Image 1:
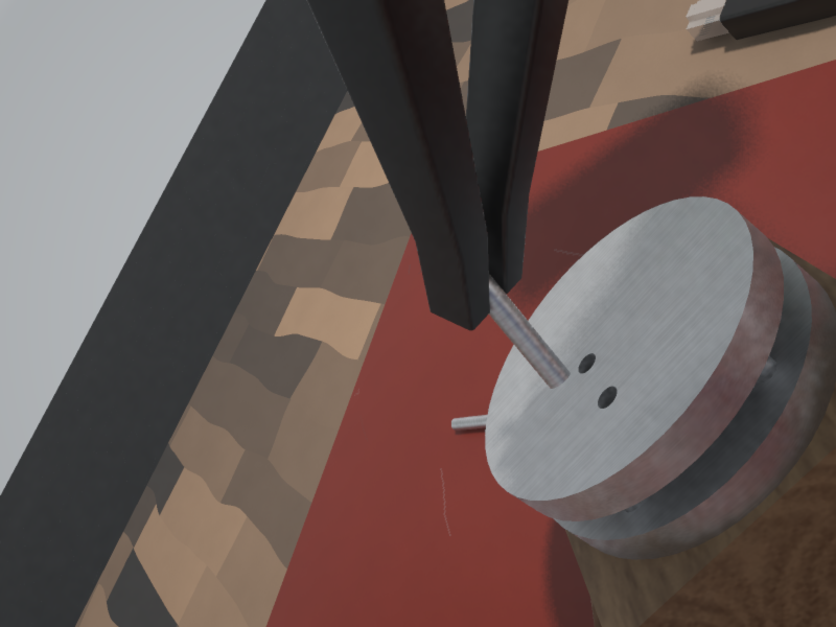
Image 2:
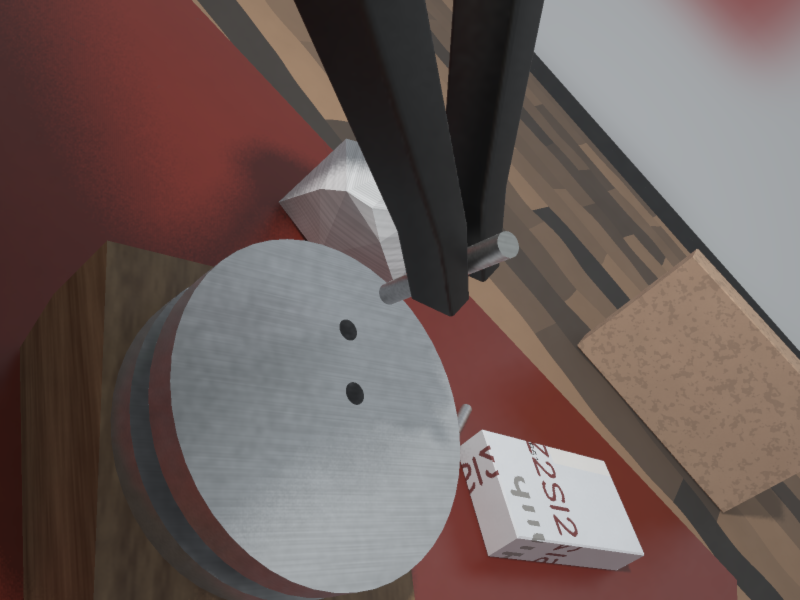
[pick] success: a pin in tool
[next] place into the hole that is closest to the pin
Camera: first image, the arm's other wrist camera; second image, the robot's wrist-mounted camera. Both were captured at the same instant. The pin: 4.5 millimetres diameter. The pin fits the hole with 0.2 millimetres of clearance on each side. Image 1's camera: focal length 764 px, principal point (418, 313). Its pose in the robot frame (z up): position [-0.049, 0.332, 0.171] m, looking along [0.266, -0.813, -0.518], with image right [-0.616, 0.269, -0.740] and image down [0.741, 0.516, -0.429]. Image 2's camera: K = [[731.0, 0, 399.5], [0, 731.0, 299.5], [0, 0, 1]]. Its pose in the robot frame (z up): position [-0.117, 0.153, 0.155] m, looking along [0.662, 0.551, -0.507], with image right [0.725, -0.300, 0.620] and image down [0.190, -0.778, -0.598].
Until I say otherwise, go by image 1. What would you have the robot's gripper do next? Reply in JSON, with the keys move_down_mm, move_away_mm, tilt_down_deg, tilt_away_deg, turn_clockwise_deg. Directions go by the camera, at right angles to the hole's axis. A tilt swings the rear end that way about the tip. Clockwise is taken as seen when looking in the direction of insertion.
{"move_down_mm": -2.4, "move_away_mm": 3.4, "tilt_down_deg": 14, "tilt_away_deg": -9, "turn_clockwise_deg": 0}
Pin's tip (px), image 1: (559, 380)
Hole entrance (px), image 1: (607, 397)
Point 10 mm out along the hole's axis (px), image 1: (567, 368)
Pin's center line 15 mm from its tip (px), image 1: (506, 314)
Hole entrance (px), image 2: (348, 329)
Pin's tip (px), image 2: (388, 293)
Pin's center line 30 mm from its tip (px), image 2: (479, 256)
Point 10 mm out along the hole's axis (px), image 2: (379, 312)
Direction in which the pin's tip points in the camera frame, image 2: [-0.53, 0.20, 0.83]
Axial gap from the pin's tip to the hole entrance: 11.6 mm
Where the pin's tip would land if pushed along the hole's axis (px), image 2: (352, 314)
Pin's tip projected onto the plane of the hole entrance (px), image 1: (607, 414)
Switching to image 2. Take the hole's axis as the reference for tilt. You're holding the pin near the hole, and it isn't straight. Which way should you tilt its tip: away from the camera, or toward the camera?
toward
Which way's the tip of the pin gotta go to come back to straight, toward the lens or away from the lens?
Toward
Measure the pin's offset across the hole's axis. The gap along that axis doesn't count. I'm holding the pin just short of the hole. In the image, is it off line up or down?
up
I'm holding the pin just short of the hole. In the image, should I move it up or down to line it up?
down
